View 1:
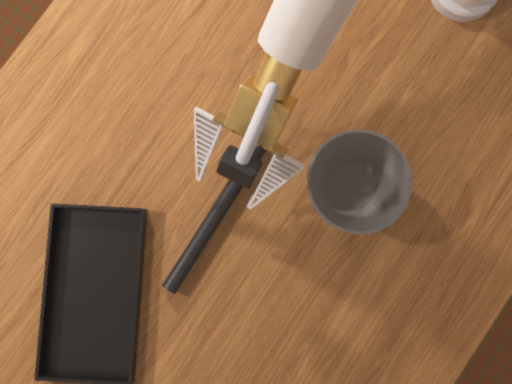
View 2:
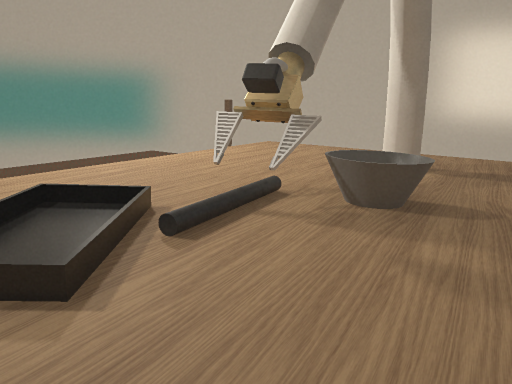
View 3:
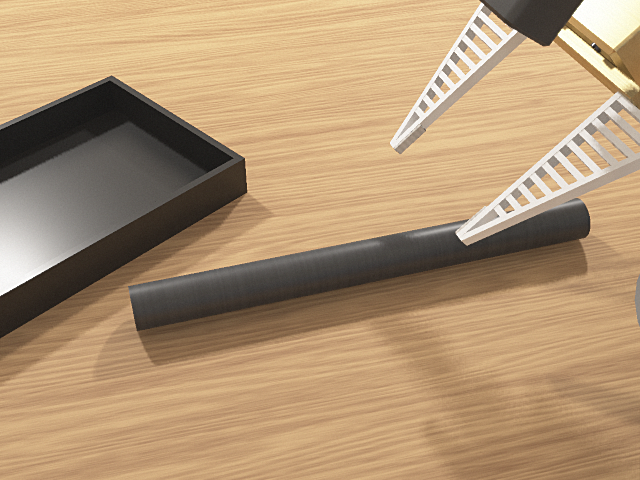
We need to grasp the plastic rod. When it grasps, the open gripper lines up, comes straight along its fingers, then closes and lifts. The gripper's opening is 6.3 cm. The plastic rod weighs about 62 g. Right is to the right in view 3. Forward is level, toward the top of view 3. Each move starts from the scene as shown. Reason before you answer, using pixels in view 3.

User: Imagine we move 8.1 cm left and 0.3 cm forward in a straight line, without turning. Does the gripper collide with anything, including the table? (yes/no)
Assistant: Path of the gripper's tip: (425, 191) to (244, 186)
Height above the table: 4.3 cm to 4.3 cm
Nothing is in the way.
Answer: no

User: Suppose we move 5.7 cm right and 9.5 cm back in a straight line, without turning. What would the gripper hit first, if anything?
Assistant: Path of the gripper's tip: (425, 191) to (607, 353)
Height above the table: 4.3 cm to 4.3 cm
After 6.4 cm, a finger hits the bowl at (637, 320).
Answer: The bowl

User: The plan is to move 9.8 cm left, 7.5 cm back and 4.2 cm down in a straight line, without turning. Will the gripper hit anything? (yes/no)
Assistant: Path of the gripper's tip: (425, 191) to (198, 381)
Height above the table: 4.3 cm to 0.1 cm
After 7.9 cm, a finger hits the plastic rod at (272, 258).
Answer: yes

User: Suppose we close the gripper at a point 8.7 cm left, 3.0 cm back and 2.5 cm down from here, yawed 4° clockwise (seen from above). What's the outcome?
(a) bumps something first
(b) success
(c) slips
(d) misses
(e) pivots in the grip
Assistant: Open fingertips: (215, 233) and (244, 329)
Their height above the table: 1.8 cm
Way in: clear.
The fingers overlap it by 0.6 cm from their tips.
They meet a corner or a slope.
That's too steep for friction to hold.
Answer: c

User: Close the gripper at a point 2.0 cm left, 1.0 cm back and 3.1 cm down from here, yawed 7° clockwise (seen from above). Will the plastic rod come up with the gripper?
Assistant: Open fingertips: (362, 214) and (398, 304)
Their height above the table: 1.2 cm
Way in: clear.
The fingers overlap it by 1.6 cm from their tips.
Width at the pads: 1.9 cm
Once gripped, the pads press on it about 5° from head-on.
Weight: about 62 g
Center of mass: (368, 260)
The pads can hold that.
Answer: Yes
